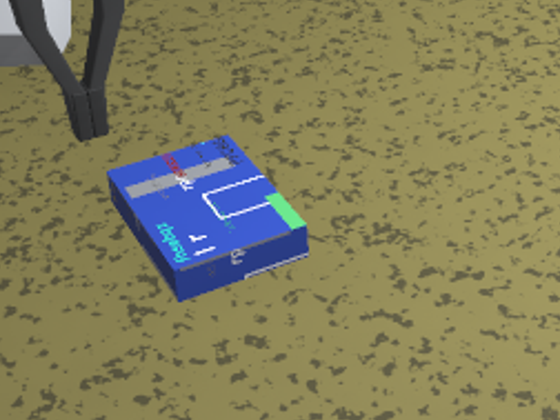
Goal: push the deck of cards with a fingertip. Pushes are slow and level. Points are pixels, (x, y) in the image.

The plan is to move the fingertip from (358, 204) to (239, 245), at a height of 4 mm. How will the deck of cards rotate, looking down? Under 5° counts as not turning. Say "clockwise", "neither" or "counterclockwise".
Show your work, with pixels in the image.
In the image, it goes mostly left.
The center of mass is at (205, 212). Projected to the push's height, it's at (206, 220).
The push's line passes below the center of mass.
Pushing left, below the center of mass, turns it clockwise.
Answer: clockwise
